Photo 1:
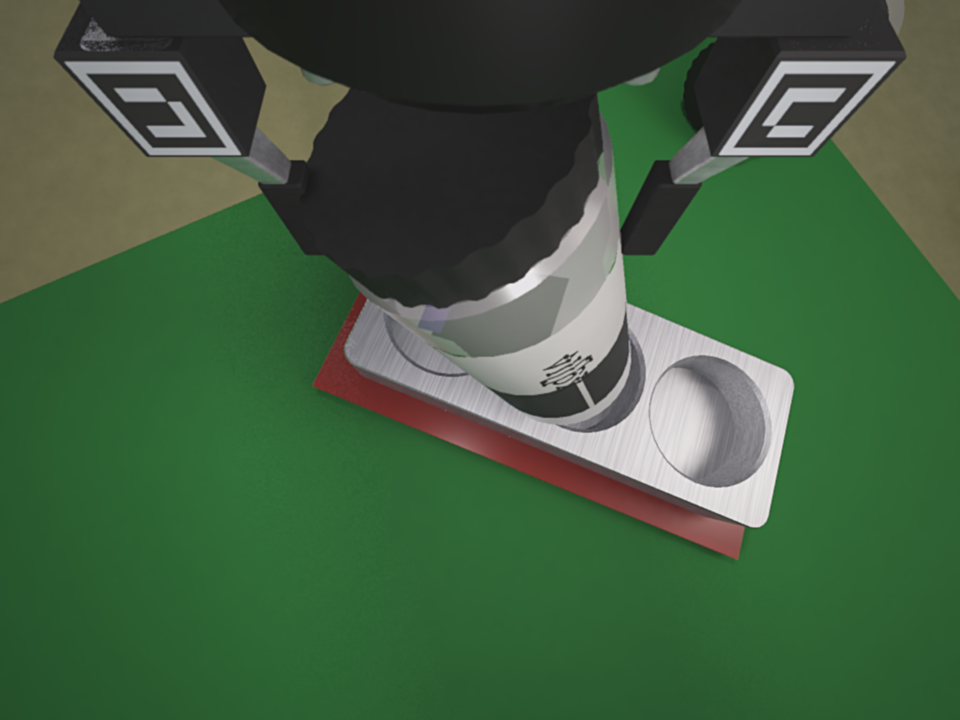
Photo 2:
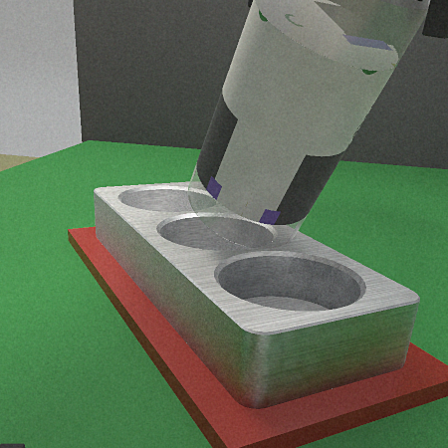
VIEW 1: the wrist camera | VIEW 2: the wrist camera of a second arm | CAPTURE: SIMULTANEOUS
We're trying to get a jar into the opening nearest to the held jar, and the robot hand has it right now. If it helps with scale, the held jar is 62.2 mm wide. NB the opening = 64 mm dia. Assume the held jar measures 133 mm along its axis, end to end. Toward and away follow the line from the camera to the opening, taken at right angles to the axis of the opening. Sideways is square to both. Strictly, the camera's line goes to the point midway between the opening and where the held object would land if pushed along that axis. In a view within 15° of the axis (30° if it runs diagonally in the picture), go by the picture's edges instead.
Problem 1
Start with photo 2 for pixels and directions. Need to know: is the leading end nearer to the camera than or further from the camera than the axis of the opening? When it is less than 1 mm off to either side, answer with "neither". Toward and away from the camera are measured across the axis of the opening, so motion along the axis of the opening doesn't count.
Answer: Nearer
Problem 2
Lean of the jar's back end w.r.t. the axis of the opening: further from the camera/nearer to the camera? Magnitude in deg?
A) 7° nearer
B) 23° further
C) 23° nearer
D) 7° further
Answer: C
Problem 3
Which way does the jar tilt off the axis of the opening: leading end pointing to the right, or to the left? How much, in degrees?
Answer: 16° left
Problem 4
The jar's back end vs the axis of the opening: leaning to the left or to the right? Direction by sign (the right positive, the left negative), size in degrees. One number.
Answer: 16
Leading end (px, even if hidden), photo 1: [560, 359]
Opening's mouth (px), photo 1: [582, 365]
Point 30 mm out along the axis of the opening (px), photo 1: [607, 352]
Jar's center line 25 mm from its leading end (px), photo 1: [549, 340]
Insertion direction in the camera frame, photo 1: [-0.12, 0.21, 0.97]
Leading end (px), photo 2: [243, 208]
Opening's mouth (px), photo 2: [217, 229]
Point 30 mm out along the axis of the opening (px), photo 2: [219, 175]
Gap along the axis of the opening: 16 mm
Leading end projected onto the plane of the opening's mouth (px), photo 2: [241, 236]
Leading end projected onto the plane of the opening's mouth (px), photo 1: [550, 366]
